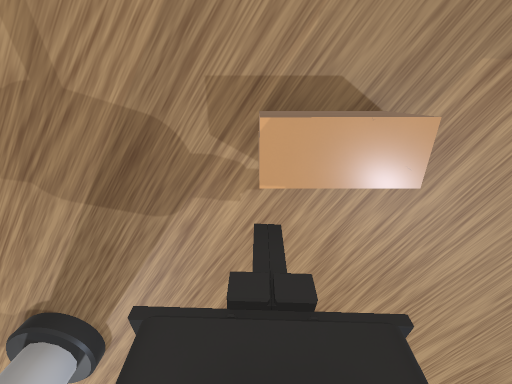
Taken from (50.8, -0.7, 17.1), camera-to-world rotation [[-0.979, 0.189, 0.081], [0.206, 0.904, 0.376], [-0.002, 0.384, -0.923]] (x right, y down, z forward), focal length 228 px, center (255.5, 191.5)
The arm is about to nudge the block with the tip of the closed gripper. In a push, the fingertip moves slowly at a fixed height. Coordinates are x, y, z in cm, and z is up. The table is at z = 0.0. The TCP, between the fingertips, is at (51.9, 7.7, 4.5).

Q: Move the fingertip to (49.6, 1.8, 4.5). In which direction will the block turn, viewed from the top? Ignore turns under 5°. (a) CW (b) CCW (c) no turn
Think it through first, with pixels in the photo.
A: The push goes from (266, 235) to (287, 139).
In the photo, it goes mostly up.
The center of mass is at (329, 144). Projected to the push's height, it's at (338, 150).
The push's line passes left of the center of mass.
Pushing up, left of the center of mass, turns it clockwise.
Answer: a

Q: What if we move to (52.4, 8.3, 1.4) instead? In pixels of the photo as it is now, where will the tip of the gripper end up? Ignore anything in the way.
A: (259, 221)

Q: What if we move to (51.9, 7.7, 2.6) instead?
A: (265, 220)

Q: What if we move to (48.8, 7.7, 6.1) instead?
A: (319, 242)

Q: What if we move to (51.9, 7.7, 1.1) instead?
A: (264, 211)

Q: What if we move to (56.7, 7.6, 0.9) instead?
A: (206, 220)

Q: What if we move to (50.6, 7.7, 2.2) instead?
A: (282, 215)
